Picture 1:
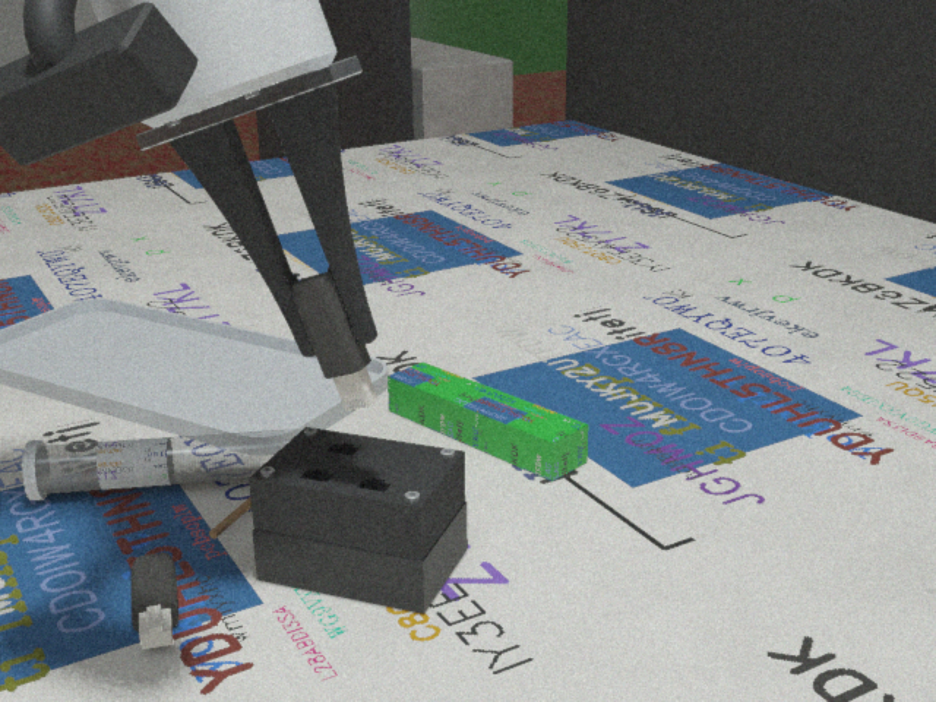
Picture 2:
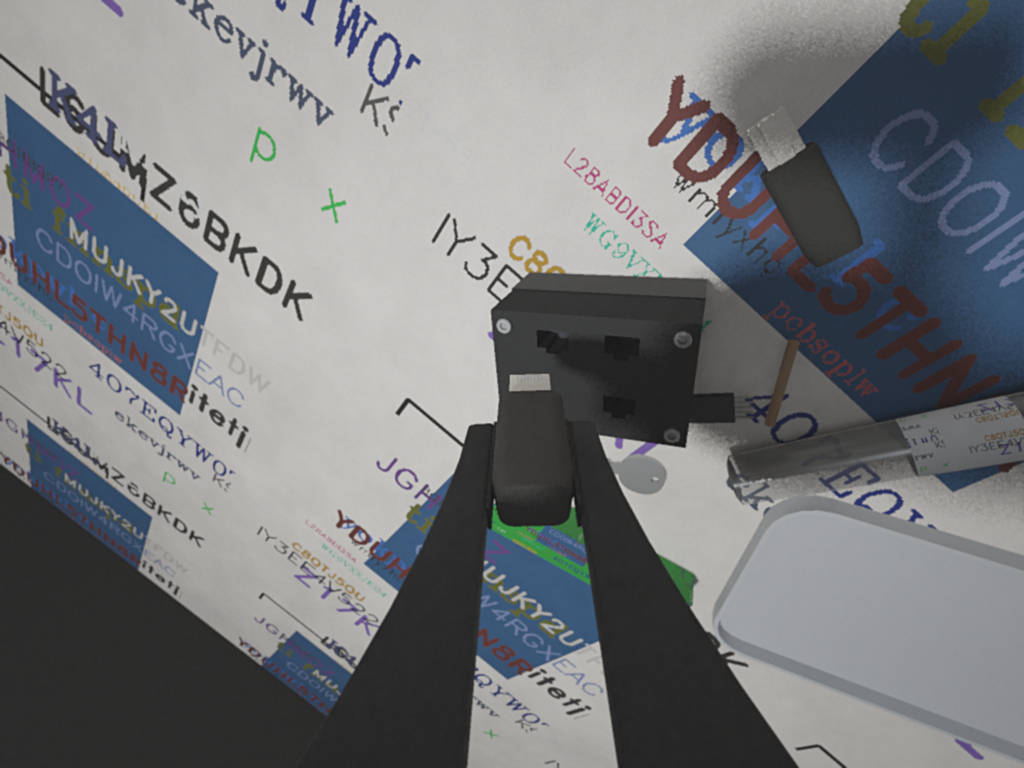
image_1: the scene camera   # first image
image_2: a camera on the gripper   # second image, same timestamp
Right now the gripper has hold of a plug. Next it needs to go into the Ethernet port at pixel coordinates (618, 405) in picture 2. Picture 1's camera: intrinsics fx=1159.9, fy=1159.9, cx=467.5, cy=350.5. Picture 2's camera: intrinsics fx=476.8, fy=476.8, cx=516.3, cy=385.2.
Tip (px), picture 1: (362, 405)
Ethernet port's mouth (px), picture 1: (343, 449)
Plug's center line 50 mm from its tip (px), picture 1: (315, 284)
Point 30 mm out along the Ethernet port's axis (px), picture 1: (339, 383)
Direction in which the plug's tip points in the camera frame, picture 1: [0.33, 0.91, 0.25]
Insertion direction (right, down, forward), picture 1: [0.01, 0.93, 0.38]
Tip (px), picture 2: (529, 383)
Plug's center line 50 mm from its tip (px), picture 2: (533, 498)
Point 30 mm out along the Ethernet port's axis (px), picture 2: (603, 453)
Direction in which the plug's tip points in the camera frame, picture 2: [0.01, -0.48, 0.87]
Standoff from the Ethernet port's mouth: 34.5 mm
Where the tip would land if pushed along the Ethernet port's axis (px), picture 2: (560, 338)
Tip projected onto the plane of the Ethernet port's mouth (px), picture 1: (366, 485)
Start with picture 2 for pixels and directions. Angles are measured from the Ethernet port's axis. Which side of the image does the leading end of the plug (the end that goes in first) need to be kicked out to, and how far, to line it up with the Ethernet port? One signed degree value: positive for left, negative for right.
-18.0°
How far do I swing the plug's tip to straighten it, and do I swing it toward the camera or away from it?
7.5°, toward the camera
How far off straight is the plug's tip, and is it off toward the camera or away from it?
7.5°, away from the camera
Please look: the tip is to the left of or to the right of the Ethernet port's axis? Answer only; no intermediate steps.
Left
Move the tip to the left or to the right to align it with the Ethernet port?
Right
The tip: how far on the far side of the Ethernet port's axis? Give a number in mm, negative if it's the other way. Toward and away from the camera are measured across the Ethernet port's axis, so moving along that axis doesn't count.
-15.3
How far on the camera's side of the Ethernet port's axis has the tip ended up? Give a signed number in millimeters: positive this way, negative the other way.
15.3
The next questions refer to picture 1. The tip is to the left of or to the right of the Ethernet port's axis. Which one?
Right
